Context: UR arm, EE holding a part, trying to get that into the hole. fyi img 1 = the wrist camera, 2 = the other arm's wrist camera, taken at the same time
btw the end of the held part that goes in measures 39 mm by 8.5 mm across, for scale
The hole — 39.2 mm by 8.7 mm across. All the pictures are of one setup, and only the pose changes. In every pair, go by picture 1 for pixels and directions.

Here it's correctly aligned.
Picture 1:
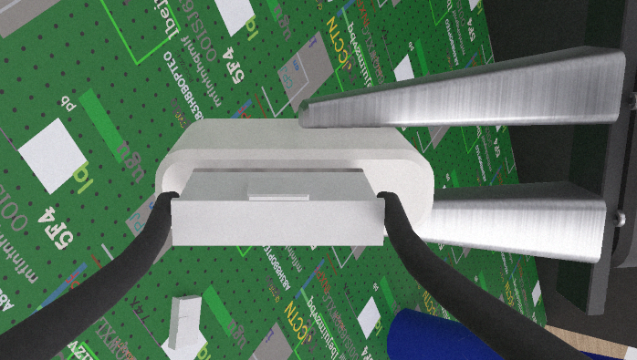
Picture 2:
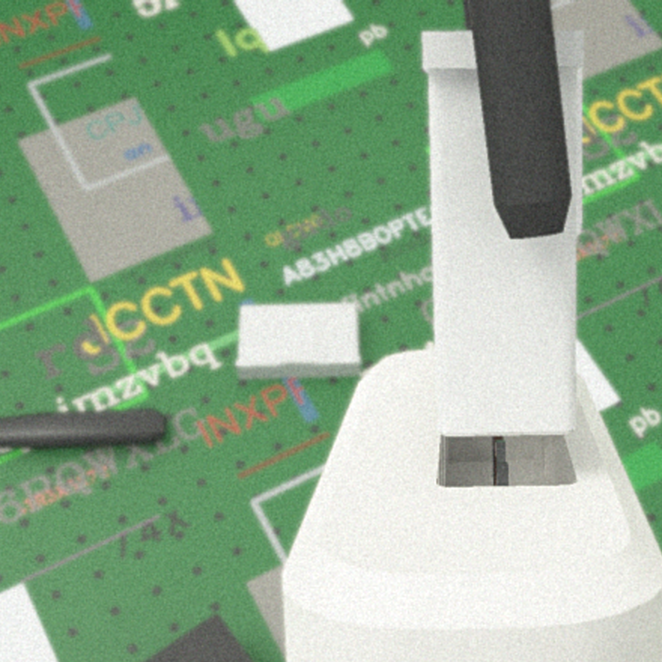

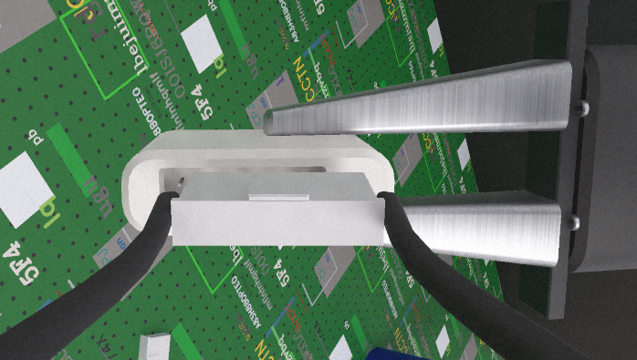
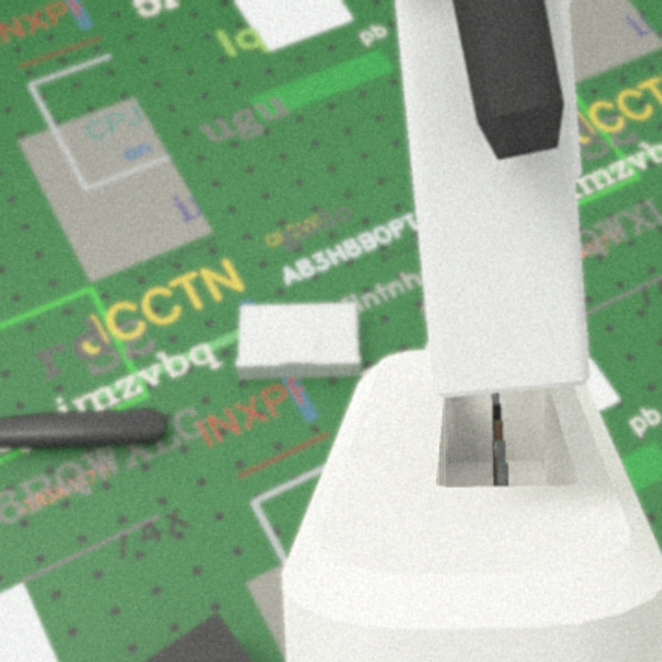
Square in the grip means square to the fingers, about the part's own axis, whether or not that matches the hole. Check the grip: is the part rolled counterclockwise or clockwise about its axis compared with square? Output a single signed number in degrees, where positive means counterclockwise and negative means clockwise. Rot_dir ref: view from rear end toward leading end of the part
0.0
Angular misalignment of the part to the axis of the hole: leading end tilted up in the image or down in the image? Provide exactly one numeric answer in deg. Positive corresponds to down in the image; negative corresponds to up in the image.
-4.3
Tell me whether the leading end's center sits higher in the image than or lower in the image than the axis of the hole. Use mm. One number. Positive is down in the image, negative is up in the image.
-0.2
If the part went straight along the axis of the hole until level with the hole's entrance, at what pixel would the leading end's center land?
(276, 184)

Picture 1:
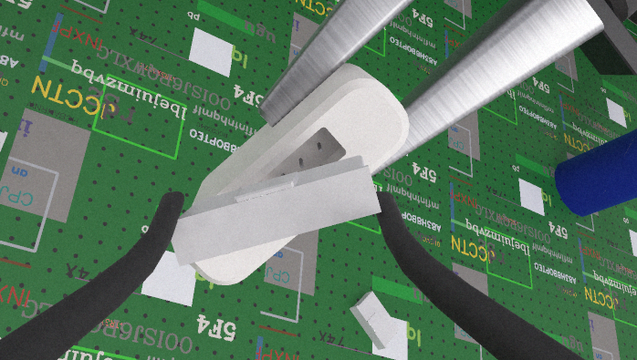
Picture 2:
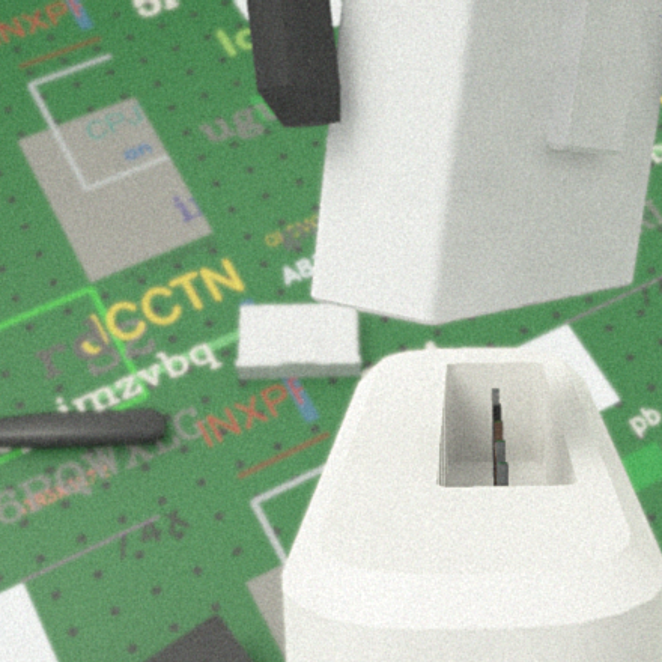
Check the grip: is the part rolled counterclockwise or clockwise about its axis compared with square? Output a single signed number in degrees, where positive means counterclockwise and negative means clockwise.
16.8
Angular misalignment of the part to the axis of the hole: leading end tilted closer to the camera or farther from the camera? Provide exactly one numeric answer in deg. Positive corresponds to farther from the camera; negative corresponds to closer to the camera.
6.0
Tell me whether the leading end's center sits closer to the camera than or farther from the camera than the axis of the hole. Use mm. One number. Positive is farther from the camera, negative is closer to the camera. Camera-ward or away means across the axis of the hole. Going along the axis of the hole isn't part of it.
-1.9
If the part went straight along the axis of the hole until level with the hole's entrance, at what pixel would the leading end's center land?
(283, 184)
